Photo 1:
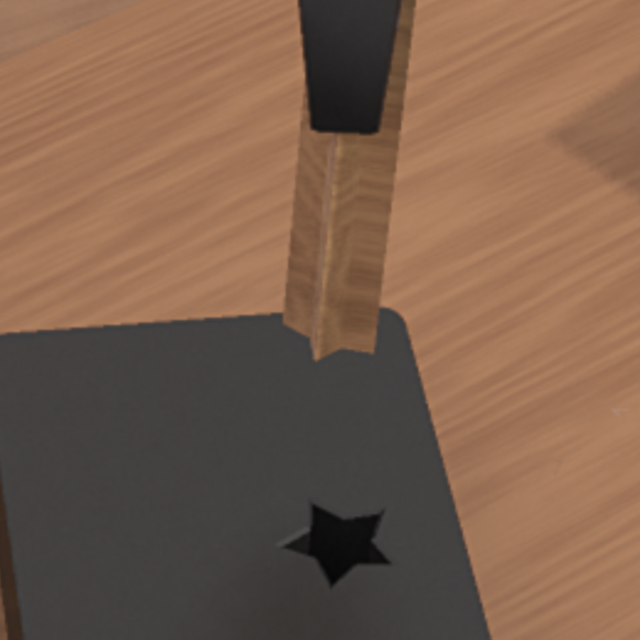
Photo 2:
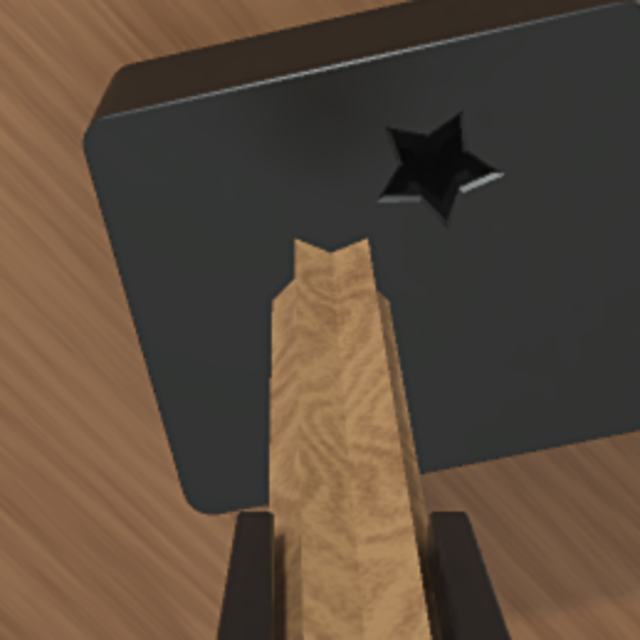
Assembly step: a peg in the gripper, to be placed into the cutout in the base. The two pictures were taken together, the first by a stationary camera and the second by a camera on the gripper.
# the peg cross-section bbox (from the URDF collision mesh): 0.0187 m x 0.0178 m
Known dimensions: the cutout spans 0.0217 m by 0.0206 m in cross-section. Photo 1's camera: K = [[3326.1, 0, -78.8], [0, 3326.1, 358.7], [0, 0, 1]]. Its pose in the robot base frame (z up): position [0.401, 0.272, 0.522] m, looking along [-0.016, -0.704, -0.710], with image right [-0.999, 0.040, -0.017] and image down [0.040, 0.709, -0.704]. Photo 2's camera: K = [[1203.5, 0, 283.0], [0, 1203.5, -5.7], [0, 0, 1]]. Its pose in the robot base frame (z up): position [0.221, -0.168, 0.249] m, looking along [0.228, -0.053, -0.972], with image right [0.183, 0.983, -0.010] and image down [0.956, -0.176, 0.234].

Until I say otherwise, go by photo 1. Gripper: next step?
Roll the peg 13 degrees anticlockwise, as seen from its back end. Move the peg 5.4 mm to the right and 20.7 mm nearer to the camera. Then push it straight in.
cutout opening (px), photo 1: (339, 539)
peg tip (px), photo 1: (333, 328)
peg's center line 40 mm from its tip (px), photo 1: (350, 174)
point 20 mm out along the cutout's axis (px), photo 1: (347, 470)
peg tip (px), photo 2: (330, 284)
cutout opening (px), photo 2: (435, 169)
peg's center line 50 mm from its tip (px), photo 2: (346, 477)
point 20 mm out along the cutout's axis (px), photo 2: (448, 212)
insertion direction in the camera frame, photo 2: [0.01, -0.23, 0.97]
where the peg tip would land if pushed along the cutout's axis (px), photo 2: (325, 193)
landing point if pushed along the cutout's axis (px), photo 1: (320, 460)
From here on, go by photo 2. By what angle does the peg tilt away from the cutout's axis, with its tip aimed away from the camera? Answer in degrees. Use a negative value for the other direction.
0
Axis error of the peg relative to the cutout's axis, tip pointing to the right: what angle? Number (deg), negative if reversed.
-1
